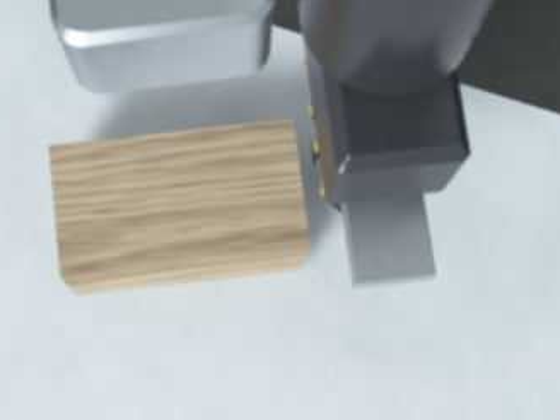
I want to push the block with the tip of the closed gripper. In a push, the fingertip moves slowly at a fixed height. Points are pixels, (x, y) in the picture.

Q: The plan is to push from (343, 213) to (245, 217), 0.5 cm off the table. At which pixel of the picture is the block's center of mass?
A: (180, 210)

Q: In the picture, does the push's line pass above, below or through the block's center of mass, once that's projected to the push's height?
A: Through it

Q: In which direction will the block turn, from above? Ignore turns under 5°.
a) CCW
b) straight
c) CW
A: b
